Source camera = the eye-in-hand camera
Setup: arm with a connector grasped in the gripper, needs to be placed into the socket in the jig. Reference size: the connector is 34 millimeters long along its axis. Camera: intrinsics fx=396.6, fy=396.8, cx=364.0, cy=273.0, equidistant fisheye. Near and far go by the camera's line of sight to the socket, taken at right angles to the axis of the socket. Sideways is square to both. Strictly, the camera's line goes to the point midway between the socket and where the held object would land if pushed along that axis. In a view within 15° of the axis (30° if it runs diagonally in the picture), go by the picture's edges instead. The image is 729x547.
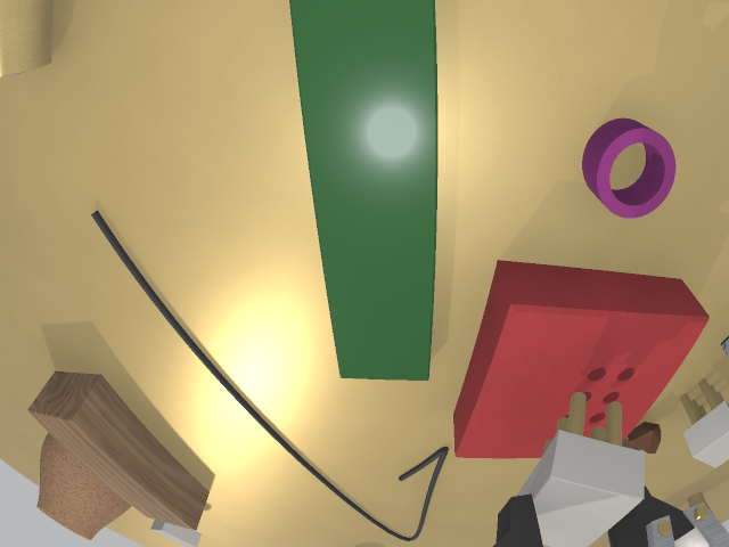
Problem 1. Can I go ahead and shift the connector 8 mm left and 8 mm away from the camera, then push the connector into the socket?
No. That move goes the wrong way. Swing the connector's tail end 15.9° right and 13.3° away from the camera, pivoting on its leading end. Shift the connector 8 mm right and 8 mm away from the camera. Then guide it straight in.
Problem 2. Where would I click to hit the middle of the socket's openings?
(598, 399)
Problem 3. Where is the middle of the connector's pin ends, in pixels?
(581, 426)
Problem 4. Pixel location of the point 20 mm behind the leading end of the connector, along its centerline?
(574, 479)
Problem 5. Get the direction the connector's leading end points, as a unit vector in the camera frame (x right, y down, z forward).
[0.45, -0.48, 0.75]
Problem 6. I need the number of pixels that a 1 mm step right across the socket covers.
2.8
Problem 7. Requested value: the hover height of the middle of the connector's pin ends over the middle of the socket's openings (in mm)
12 mm
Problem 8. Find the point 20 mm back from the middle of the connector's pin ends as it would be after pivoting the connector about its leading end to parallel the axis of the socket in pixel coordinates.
(595, 482)
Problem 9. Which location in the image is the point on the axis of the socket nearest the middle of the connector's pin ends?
(607, 428)
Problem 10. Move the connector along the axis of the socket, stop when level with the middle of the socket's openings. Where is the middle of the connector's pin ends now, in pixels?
(572, 396)
